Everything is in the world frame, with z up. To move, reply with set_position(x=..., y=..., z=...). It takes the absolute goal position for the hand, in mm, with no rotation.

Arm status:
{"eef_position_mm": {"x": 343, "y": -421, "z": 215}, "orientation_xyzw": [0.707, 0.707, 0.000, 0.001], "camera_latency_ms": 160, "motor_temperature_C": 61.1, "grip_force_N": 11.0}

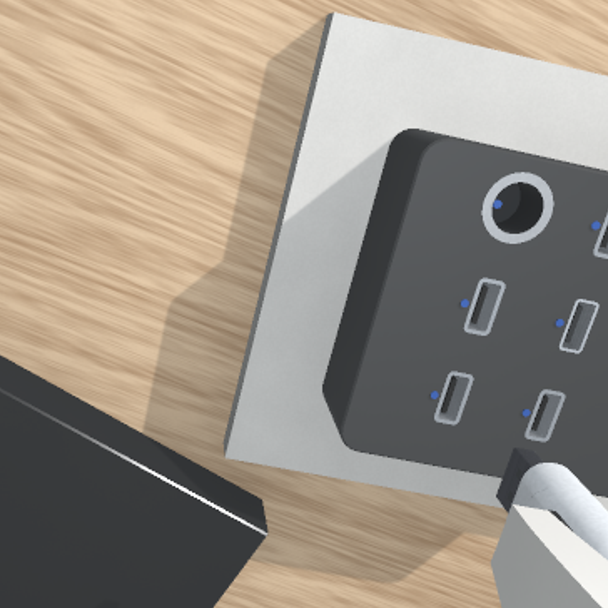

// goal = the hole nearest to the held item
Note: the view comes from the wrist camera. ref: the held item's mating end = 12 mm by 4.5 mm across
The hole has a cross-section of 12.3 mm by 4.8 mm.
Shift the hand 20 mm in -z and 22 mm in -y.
set_position(x=343, y=-443, z=195)

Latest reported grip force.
11.0 N
